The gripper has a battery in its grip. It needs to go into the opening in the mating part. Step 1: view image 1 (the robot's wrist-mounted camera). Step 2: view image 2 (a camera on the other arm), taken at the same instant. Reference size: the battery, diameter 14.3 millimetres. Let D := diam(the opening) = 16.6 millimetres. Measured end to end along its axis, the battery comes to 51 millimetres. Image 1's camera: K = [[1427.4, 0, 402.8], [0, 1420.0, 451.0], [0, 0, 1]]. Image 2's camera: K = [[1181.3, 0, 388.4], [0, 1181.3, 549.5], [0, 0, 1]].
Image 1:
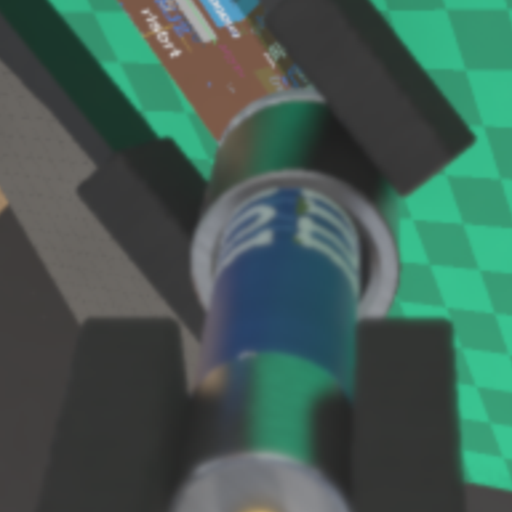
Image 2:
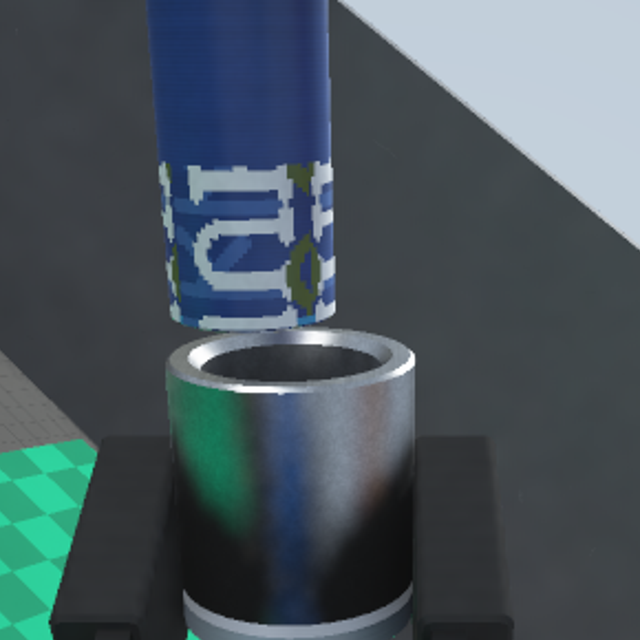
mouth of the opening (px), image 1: (296, 270)
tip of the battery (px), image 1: (290, 250)
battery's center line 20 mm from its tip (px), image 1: (280, 342)
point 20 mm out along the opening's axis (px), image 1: (286, 362)
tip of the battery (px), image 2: (253, 315)
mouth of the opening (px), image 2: (291, 354)
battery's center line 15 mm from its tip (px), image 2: (244, 135)
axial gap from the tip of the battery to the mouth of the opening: 4.4 mm
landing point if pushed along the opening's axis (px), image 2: (255, 364)
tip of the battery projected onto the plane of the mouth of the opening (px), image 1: (292, 232)
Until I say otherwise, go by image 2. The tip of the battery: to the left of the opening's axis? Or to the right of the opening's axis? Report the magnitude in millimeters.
3.2 mm left
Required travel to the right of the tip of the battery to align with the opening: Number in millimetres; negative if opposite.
3.2
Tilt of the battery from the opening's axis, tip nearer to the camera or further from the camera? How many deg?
0.1° further
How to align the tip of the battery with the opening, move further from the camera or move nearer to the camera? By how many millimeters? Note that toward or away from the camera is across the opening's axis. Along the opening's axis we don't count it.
3.3 mm further
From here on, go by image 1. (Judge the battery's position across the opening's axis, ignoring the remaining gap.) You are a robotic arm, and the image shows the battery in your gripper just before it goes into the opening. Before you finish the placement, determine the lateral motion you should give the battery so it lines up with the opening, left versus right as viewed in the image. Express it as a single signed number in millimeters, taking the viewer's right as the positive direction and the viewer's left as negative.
+0.8 mm
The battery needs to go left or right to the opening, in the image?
Right
